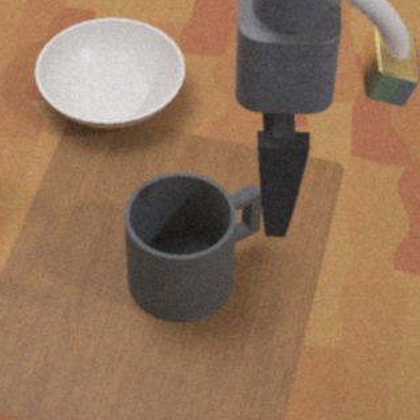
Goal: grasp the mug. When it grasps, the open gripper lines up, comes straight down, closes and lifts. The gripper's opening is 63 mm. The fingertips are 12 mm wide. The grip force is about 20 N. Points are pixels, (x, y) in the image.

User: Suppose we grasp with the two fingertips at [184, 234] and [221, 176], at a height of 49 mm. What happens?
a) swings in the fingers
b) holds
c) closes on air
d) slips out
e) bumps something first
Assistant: b
